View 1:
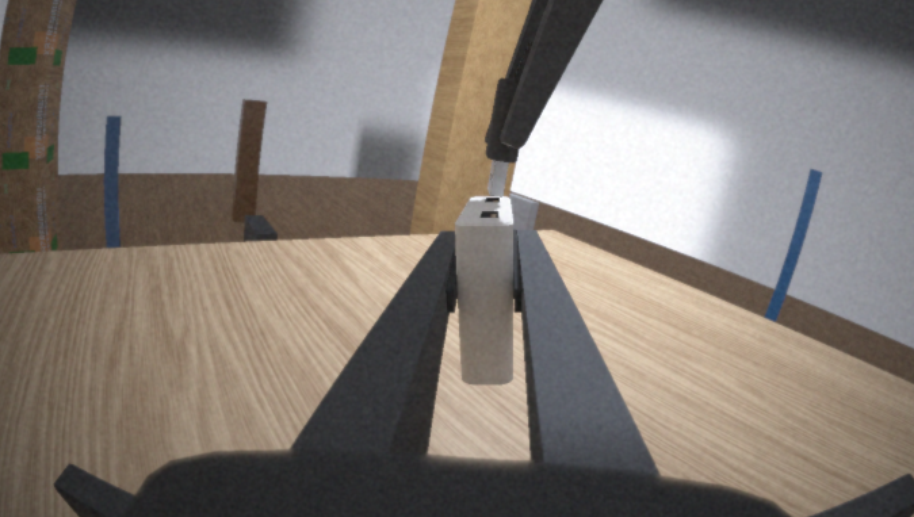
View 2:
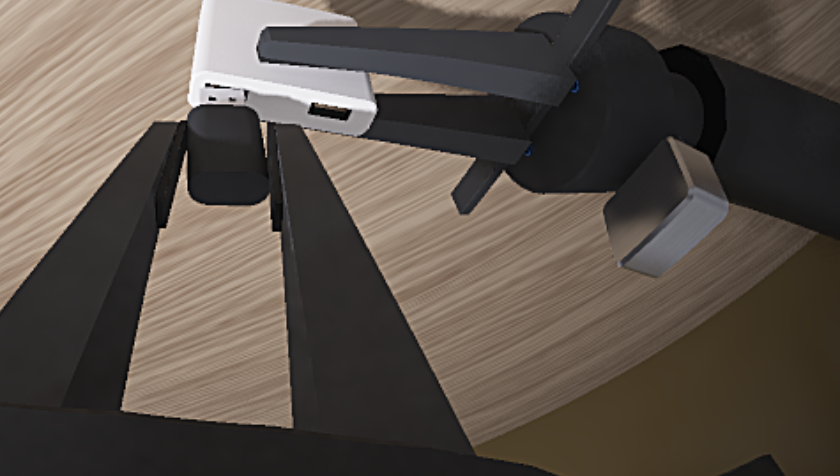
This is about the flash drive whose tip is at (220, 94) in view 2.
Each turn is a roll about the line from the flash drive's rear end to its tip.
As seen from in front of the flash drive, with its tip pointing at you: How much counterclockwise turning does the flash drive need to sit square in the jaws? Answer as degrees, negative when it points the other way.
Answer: -5.2
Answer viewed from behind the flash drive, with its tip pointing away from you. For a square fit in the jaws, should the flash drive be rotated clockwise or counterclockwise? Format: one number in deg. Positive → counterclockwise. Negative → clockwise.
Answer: 5.2
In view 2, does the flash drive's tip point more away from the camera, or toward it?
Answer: Away
